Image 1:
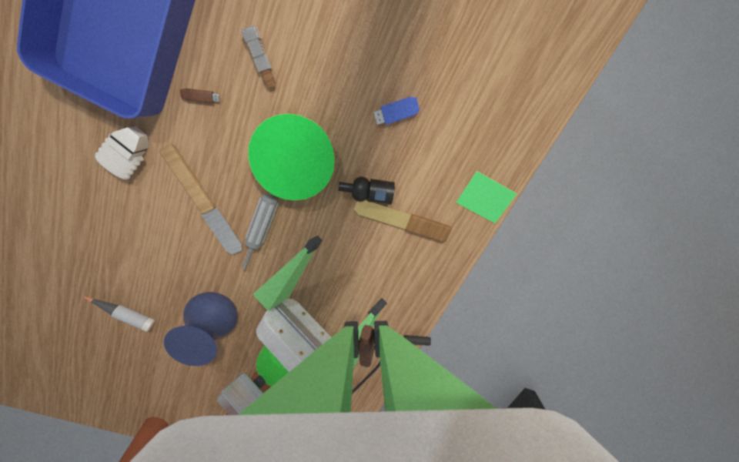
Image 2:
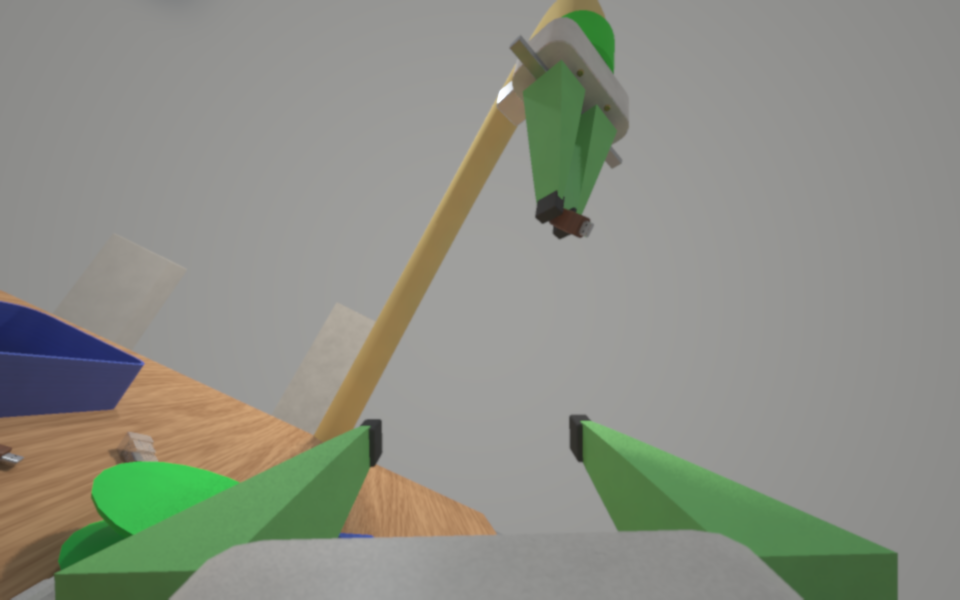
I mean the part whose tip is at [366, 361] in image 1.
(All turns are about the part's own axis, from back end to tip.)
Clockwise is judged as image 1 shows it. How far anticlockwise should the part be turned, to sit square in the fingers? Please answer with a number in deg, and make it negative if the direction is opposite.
16
